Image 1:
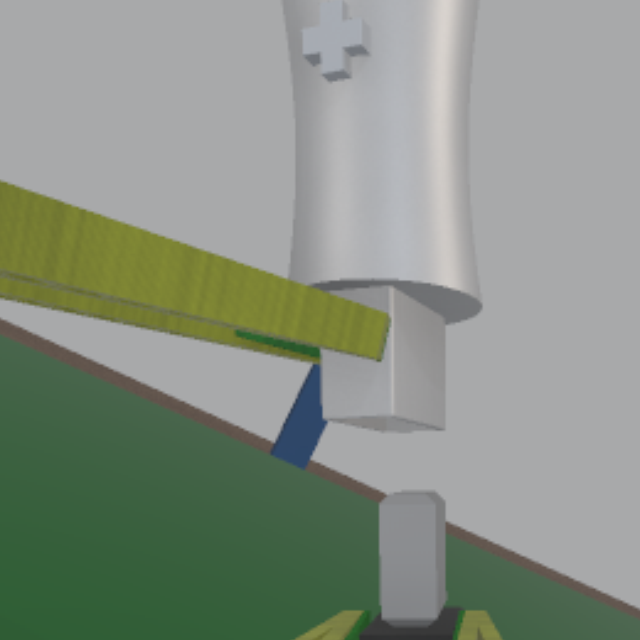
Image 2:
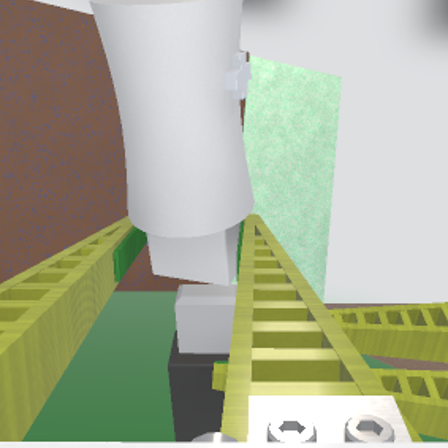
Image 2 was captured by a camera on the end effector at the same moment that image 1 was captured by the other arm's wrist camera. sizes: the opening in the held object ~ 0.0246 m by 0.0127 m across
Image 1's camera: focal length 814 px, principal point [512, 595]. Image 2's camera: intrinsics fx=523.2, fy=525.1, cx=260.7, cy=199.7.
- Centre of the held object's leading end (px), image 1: [387, 425]
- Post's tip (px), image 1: [413, 492]
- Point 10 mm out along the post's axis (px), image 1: [412, 442]
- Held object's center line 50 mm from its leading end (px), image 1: [383, 169]
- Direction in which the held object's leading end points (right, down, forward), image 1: [0.00, 0.99, 0.10]
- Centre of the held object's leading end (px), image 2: [199, 267]
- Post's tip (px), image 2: [208, 290]
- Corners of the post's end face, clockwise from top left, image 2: [183, 284], [235, 284], [234, 296], [180, 296]
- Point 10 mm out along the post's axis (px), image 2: [207, 267]
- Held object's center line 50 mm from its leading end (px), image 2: [182, 123]
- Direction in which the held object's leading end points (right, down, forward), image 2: [0.04, 0.88, 0.47]
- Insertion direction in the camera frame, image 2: [-0.01, 0.89, 0.47]
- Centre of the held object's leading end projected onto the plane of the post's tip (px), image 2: [201, 300]
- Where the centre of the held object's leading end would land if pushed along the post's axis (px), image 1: [389, 492]
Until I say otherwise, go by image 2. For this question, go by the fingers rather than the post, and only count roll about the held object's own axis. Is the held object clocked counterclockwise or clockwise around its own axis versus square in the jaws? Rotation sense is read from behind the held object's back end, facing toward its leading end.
Clockwise
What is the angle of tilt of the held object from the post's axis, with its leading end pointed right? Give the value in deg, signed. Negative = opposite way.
2.7
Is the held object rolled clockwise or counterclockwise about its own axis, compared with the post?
Clockwise
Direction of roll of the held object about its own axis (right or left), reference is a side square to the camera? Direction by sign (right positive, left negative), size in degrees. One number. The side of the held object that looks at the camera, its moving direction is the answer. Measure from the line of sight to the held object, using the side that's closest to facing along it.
-27.1
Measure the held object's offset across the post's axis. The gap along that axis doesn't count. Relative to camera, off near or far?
Near
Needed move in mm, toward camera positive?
-5.1 mm
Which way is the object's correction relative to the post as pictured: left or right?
Right
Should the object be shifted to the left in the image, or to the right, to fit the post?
It should be shifted to the right.
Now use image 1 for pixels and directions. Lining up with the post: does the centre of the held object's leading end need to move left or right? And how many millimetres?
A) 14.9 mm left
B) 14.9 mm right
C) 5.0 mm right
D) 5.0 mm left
C
